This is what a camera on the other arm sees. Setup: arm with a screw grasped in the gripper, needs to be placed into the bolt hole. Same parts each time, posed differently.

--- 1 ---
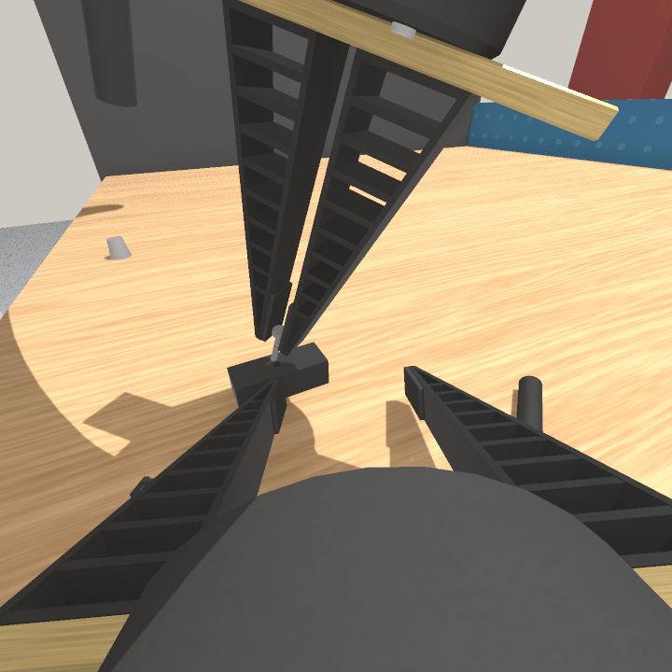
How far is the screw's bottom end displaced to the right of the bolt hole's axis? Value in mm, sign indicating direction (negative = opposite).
-1.1

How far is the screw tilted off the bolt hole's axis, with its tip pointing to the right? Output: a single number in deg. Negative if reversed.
-14.9

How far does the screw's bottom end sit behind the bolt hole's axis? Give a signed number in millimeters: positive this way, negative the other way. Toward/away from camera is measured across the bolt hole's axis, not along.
0.4

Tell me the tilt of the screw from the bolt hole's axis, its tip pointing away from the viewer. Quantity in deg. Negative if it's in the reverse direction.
12.5
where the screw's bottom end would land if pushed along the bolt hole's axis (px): (274, 363)
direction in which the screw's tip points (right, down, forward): [-0.27, 0.71, 0.65]

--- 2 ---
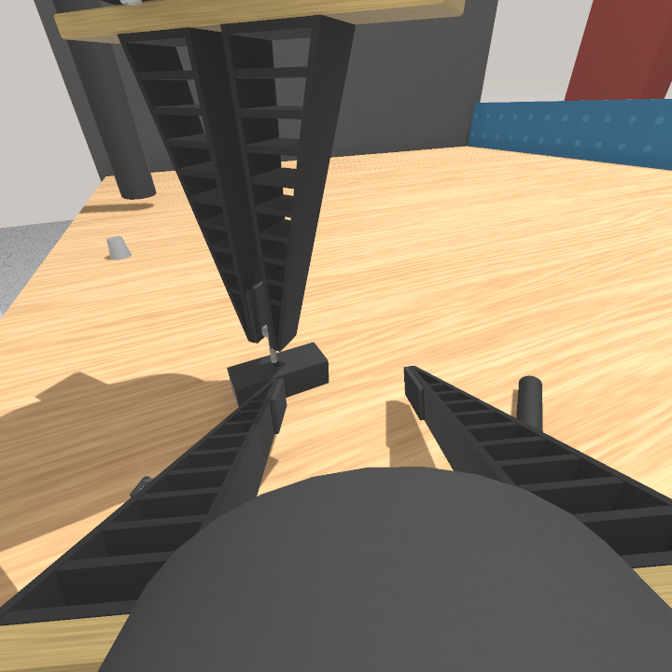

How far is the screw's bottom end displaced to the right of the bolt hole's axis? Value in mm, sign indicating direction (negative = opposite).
-0.9

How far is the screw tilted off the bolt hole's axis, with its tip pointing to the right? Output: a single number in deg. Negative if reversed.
-0.3

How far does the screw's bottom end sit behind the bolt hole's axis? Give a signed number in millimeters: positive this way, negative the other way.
0.5

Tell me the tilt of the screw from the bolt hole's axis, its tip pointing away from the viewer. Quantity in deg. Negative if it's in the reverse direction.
2.5
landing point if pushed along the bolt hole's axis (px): (274, 363)
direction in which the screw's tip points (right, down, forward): [0.01, 0.81, 0.59]

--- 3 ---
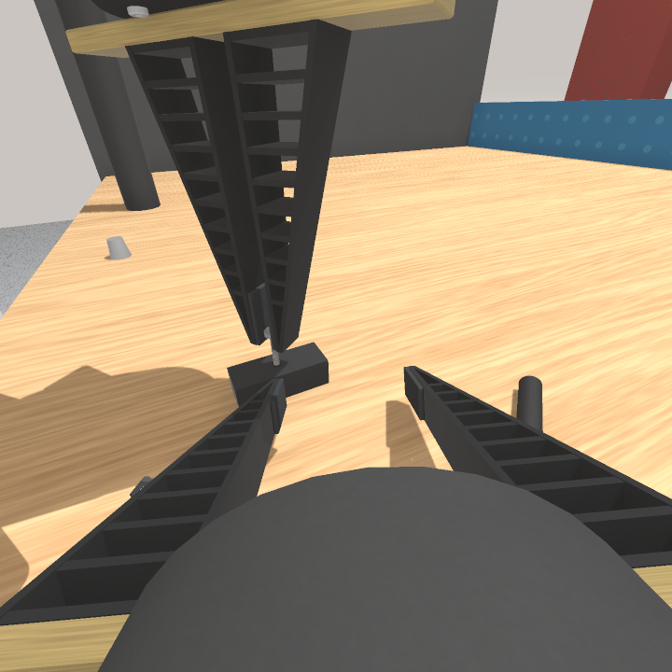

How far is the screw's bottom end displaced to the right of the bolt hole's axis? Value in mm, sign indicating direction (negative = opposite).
0.0

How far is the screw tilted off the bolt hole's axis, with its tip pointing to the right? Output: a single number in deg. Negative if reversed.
0.0

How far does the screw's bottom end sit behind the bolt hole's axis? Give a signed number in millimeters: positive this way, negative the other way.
0.0

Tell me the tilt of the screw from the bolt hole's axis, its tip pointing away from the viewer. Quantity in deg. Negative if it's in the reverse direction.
0.0
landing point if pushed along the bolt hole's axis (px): (276, 364)
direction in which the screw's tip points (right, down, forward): [0.02, 0.83, 0.55]

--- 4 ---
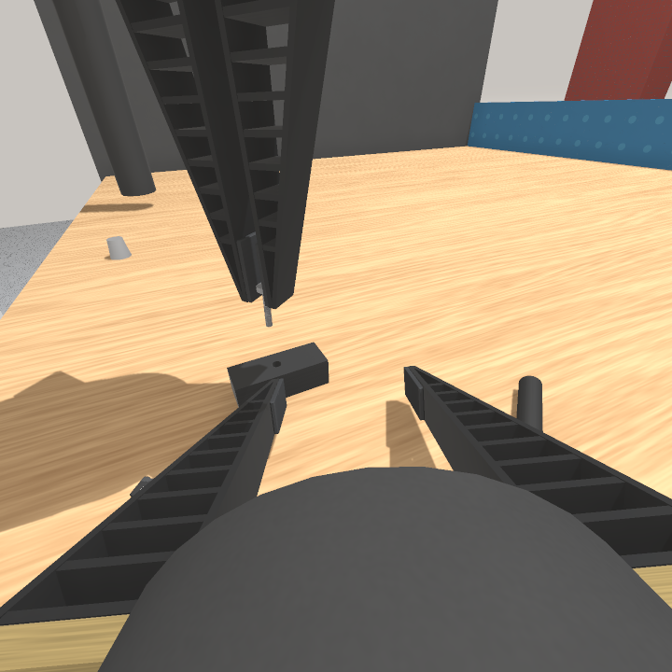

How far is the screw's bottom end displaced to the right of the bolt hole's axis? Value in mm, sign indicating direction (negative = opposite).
-0.8

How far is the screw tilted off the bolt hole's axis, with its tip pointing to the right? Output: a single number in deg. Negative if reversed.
-1.8

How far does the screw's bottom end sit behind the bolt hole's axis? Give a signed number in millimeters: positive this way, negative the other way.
-0.8

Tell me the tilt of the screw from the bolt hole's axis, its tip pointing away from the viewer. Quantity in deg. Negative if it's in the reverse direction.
-1.9
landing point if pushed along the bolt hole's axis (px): (275, 365)
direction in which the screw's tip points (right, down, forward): [0.00, 0.85, 0.52]

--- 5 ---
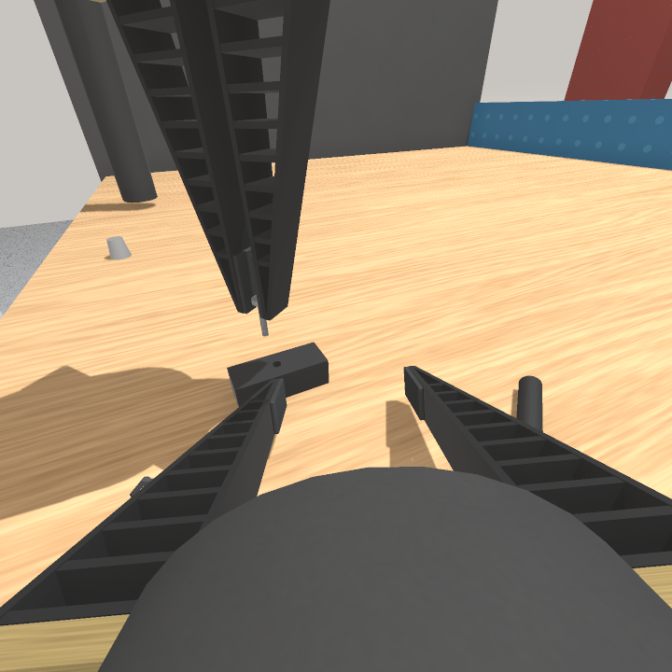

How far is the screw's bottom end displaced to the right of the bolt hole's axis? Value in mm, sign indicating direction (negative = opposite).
-3.1

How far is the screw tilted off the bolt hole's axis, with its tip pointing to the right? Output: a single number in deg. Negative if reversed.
0.0

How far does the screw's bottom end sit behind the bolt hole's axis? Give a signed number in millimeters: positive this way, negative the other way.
2.6

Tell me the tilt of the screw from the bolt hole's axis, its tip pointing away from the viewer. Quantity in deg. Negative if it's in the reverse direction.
0.0
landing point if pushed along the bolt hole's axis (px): (269, 361)
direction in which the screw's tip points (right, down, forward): [0.02, 0.83, 0.55]

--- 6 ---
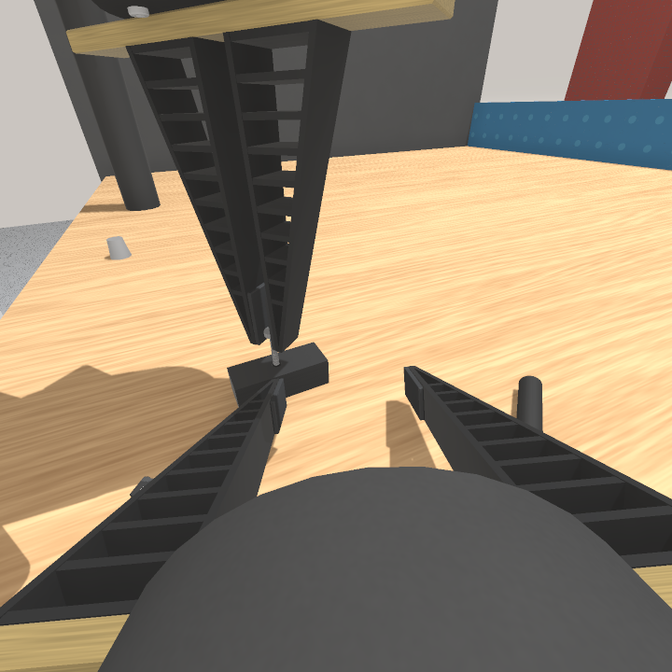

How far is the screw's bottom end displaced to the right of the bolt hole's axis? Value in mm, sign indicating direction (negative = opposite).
-0.1

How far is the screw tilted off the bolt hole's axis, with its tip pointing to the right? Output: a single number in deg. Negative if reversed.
-0.1

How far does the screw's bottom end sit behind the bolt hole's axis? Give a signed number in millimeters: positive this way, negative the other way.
0.2

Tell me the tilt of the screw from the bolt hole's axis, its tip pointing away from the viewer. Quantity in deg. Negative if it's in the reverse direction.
-0.1
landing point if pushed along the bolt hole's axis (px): (276, 363)
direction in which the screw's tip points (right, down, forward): [0.02, 0.83, 0.55]

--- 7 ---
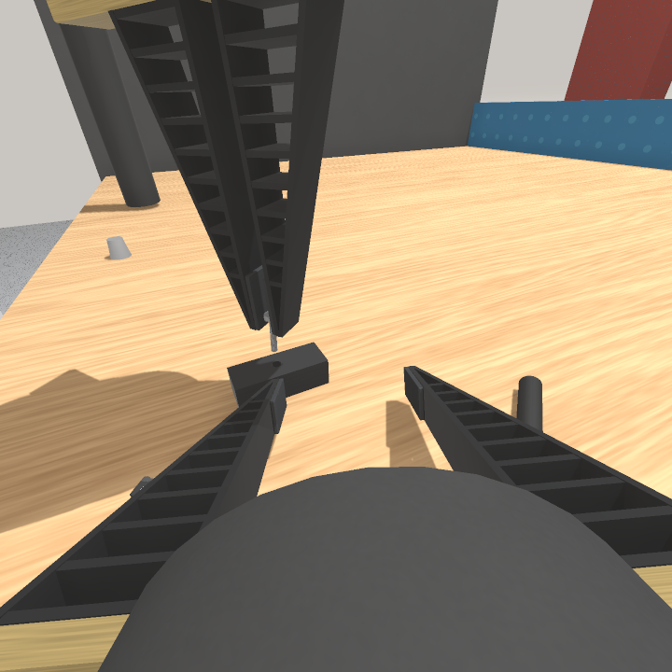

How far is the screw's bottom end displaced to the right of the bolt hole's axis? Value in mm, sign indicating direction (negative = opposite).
-0.2

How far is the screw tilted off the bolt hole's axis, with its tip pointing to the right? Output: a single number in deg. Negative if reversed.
-3.8

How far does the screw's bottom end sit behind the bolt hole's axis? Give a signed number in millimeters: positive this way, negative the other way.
-0.4

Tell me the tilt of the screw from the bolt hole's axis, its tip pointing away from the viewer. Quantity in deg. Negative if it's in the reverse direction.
-2.1
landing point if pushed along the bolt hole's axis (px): (276, 364)
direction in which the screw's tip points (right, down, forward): [-0.03, 0.86, 0.51]

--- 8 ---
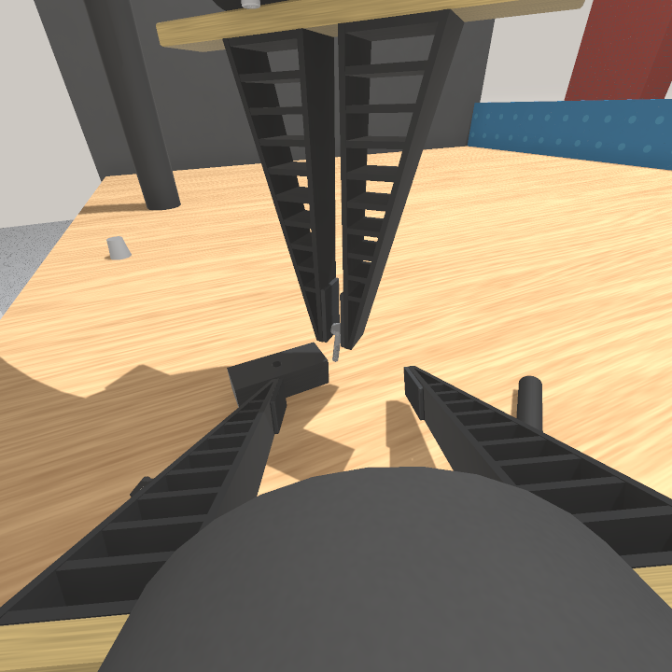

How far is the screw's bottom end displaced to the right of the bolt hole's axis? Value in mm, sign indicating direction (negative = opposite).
28.1

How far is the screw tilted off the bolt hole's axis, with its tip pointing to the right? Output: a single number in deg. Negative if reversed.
-6.0

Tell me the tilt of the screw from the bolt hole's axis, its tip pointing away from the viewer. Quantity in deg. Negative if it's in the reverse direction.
2.9
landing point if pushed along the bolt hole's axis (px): (335, 362)
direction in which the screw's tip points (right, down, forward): [-0.08, 0.81, 0.58]
